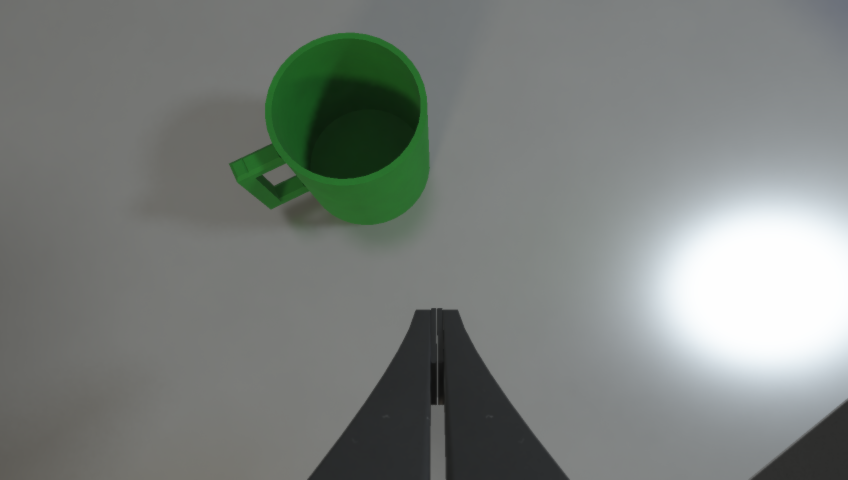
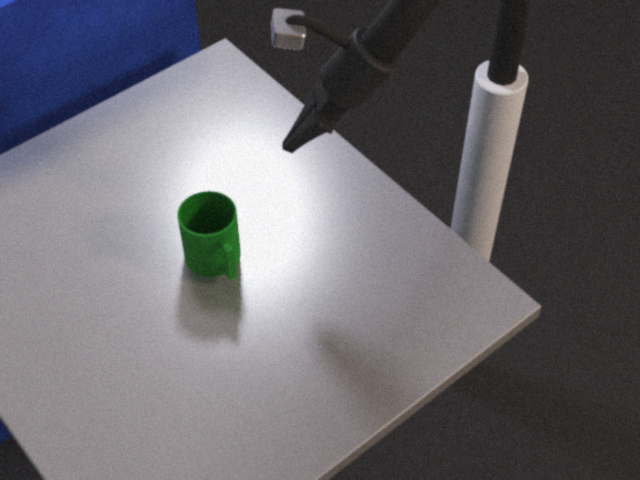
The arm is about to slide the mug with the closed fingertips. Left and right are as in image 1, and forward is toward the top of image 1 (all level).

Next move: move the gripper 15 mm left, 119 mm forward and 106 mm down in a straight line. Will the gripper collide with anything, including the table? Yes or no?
Yes
